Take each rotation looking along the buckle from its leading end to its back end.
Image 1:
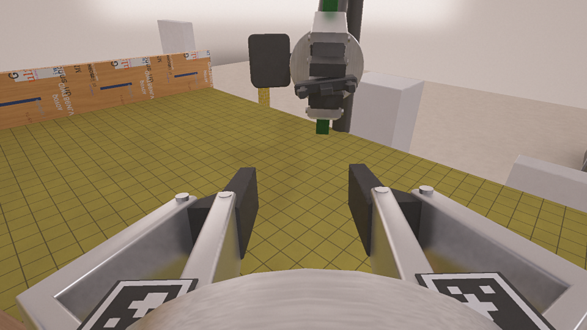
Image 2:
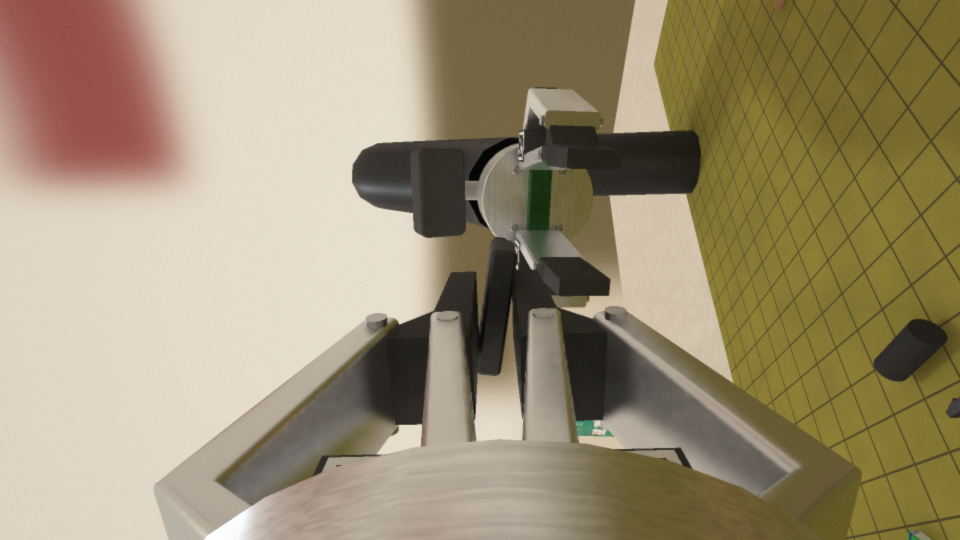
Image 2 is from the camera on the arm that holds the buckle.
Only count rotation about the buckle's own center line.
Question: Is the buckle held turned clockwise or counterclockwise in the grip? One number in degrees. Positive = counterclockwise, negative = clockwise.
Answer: 9.0
